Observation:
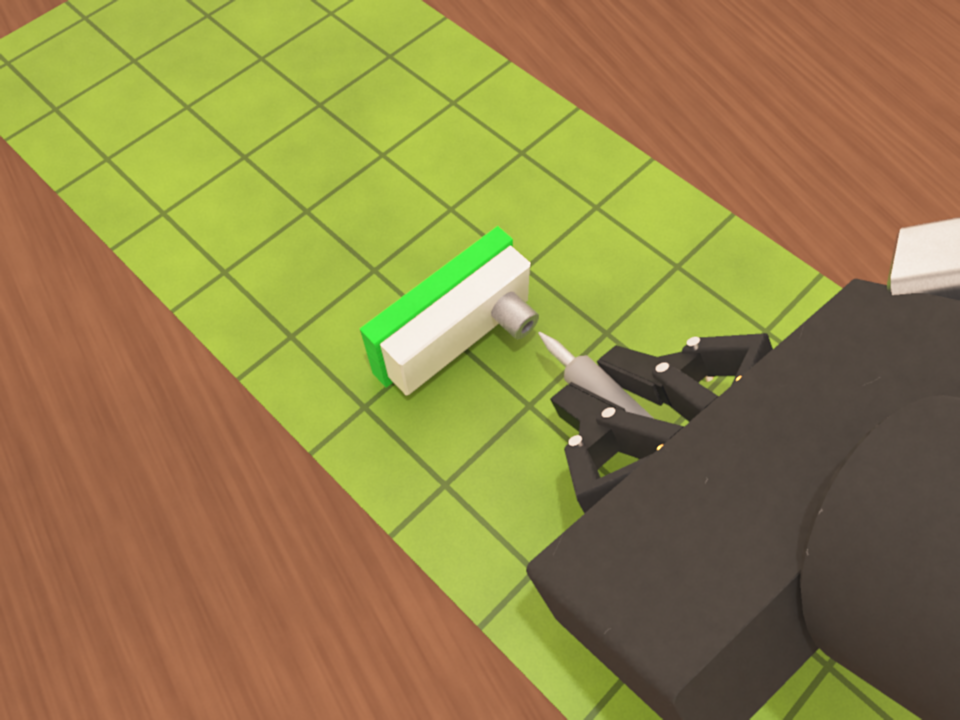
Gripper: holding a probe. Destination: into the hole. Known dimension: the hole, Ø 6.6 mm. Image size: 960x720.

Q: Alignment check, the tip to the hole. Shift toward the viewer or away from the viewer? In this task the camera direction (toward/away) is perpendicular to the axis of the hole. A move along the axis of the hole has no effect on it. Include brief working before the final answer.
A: Tip at [539, 332], hole at [527, 326]
Gap along the axis ≈ 7.6 mm
Pushed straight in, it lands at [525, 320]
Its miss has a component of 5.9 px toward the viewer
Scale that way ≈ 0.91 px/mm
Offset = 5.9 / 0.91 = 6.5 mm
=> away

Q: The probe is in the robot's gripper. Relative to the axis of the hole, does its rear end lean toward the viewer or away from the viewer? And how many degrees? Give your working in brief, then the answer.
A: If it were straight, the probe would be seen about 70° from end-on
It's seen about 68° from end-on
Its rear end leans 70 - 68 = 2° toward the viewer, so its tip points away from the viewer
=> 2° toward

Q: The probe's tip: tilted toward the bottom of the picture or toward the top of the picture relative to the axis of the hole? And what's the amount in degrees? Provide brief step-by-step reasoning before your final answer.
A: Tip at [539, 332]
30 mm back along its center line: [593, 384]
If it were straight, that would be at [595, 384]
The difference has a component of 1.8 px toward the bottom of the picture
At about 2.71 px/mm, that's 1.8 / 2.71 = 0.7 mm
Its rear end leans asin(0.7 / 30) = 1° that way, so its tip points toward the top of the picture
=> 1° up
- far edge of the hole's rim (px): [529, 328]
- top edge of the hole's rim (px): [533, 320]
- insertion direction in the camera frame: [-0.67, -0.65, 0.37]
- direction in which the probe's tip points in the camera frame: [-0.64, -0.65, 0.40]
